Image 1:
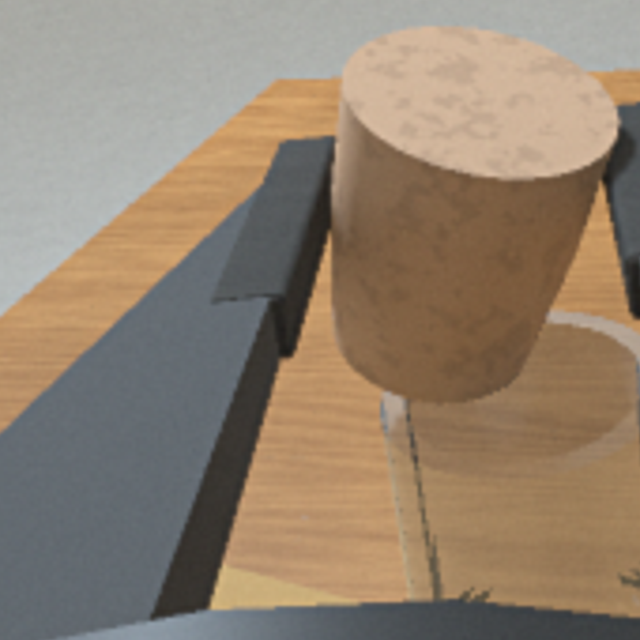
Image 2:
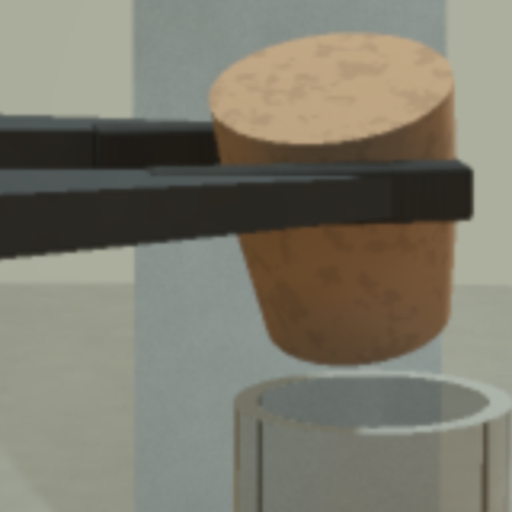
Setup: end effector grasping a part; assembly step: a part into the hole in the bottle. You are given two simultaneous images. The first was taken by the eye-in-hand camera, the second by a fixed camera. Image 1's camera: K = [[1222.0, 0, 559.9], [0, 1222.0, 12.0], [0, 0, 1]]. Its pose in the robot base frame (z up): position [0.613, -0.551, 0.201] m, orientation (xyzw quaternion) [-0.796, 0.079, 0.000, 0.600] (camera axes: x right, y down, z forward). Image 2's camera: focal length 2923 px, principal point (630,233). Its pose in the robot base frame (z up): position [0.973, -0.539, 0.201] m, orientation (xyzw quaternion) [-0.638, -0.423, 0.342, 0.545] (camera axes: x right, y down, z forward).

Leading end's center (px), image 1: (432,329)
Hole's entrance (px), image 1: (524,386)
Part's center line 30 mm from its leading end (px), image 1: (475,129)
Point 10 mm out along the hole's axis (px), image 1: (516,316)
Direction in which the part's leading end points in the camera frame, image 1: [-0.21, 0.87, 0.44]
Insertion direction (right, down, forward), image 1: [0.09, 0.96, 0.28]
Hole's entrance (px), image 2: (373,400)
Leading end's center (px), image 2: (359,316)
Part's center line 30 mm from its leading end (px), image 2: (335,118)
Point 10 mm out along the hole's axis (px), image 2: (374,326)
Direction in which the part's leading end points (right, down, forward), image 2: [0.06, 0.87, 0.49]
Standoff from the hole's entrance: 9.1 mm
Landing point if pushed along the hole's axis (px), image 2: (358,382)
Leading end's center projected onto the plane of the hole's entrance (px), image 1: (441,392)

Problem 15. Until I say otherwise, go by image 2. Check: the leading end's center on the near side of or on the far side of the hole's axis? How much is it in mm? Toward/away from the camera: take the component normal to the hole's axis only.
Far side, 10.4 mm

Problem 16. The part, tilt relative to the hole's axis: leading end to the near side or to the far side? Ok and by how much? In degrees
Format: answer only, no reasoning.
Far side, 19 degrees

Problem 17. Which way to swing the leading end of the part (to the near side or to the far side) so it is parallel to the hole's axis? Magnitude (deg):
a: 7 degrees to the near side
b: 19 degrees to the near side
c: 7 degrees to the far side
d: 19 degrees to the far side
b

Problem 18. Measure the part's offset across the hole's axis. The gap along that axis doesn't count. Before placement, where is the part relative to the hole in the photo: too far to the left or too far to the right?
It's too far to the left.

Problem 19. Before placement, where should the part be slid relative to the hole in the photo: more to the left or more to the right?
It should be slid more to the right.
